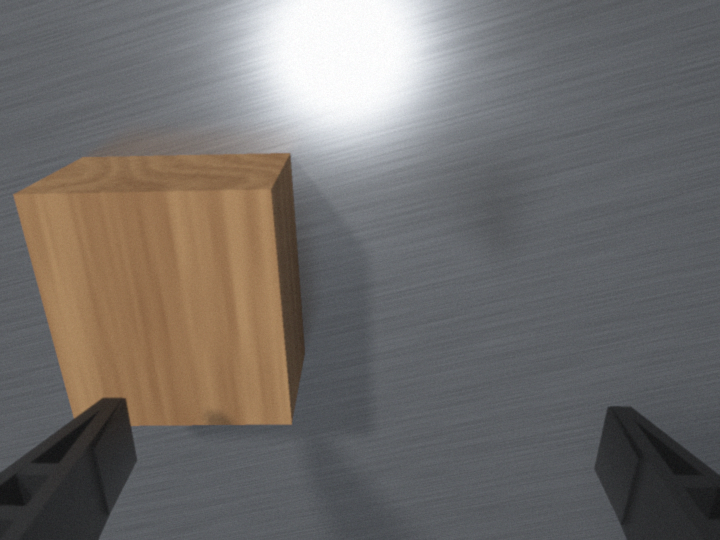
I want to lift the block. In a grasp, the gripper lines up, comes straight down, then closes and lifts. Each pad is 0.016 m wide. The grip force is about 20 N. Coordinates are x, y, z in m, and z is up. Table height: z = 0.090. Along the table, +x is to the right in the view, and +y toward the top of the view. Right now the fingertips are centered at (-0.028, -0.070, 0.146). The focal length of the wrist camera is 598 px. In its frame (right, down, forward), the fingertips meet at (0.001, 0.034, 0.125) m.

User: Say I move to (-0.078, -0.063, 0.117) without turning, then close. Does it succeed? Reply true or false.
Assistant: true
